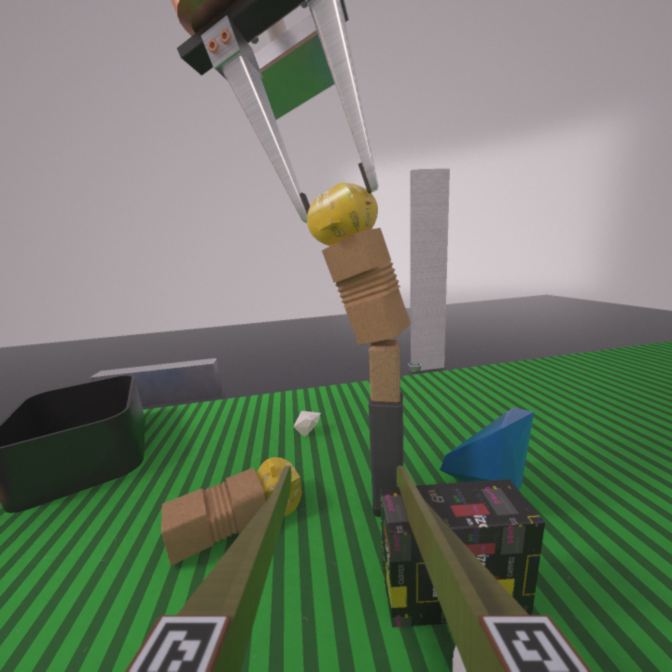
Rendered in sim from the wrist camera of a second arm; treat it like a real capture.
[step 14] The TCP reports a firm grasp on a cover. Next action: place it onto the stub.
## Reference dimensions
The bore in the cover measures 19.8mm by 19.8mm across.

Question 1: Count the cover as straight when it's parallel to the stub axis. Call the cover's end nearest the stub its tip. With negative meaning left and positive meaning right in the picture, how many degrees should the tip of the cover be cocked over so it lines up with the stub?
-17°
